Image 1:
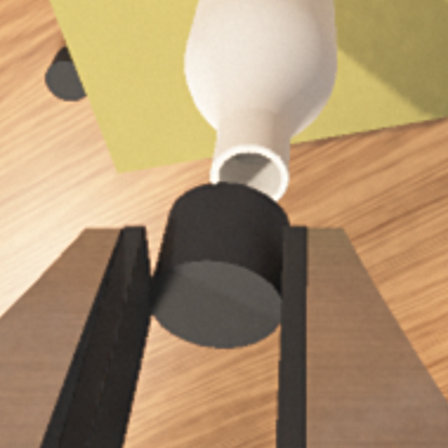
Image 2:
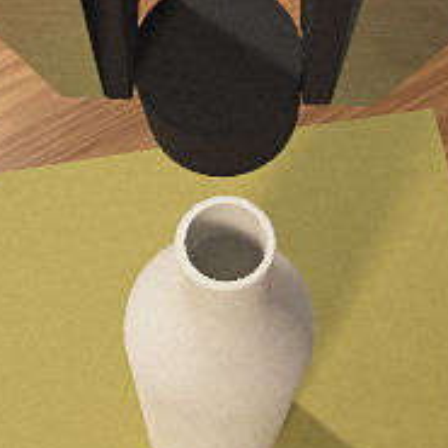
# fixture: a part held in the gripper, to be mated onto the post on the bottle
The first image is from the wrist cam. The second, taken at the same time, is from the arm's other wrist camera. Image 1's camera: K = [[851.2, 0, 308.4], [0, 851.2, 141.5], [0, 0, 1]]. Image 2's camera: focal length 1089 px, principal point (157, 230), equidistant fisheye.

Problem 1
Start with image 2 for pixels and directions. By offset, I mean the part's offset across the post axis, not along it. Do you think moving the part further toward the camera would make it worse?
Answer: No
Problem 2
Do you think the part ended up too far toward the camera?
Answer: No
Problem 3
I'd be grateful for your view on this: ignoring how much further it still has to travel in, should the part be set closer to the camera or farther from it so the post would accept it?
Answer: closer
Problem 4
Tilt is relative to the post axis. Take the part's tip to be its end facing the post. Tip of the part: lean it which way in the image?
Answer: Left
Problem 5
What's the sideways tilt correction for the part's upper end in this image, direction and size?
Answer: Right, 3°
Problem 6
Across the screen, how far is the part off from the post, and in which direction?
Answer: 1.1 mm to the left
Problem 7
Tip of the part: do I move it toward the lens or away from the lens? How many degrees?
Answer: Toward the lens, 8°
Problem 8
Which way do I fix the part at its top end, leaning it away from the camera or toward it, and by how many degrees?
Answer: Away from the camera, 8°
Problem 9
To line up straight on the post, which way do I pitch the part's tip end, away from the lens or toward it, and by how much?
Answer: Toward the lens, 8°
